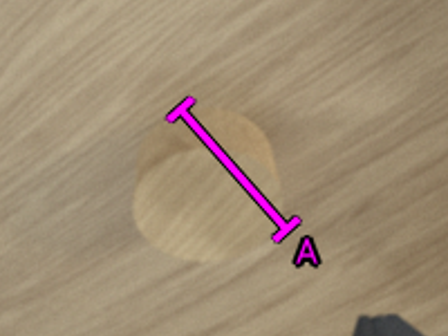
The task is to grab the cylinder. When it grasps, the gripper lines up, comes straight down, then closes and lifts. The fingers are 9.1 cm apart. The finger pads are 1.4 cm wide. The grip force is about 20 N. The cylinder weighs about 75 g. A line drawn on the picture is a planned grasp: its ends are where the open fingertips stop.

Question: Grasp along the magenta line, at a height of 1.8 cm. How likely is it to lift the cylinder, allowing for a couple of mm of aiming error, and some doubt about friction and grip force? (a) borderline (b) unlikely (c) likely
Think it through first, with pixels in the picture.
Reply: Open fingertips: (180, 109) and (286, 229)
Way in: clear.
The fingers overlap it by 1.5 cm from their tips.
Width at the pads: 6.5 cm
Once gripped, the pads press on it about 20° from head-on.
Weight: about 75 g
Center of mass: (206, 187), 1.7 cm horizontally from the middle of where it's gripped
The pads can hold that.
Answer: c
